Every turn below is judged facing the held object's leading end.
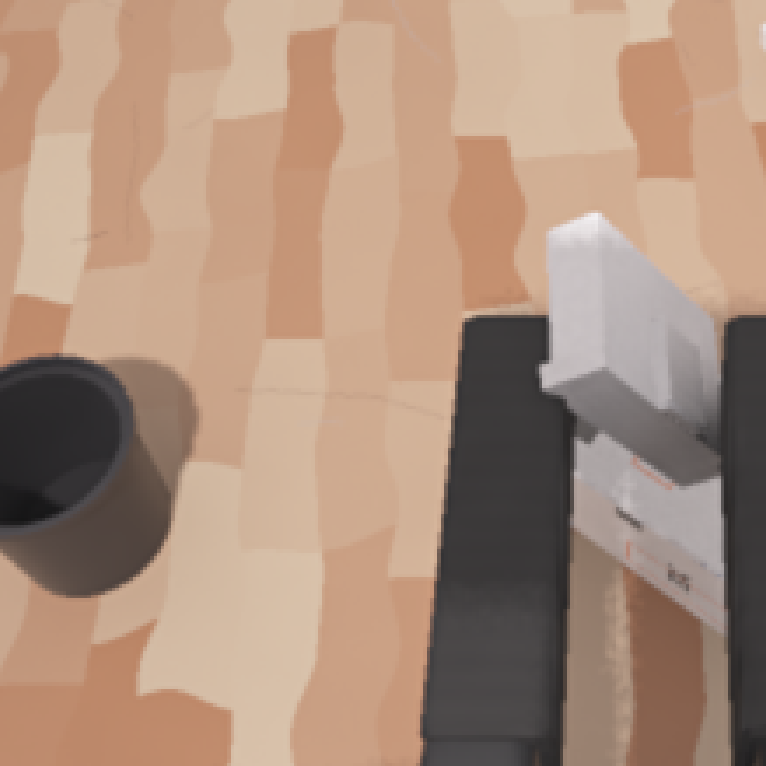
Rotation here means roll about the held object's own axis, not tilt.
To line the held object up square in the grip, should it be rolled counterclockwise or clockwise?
Counterclockwise
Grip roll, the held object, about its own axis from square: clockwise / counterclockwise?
Clockwise
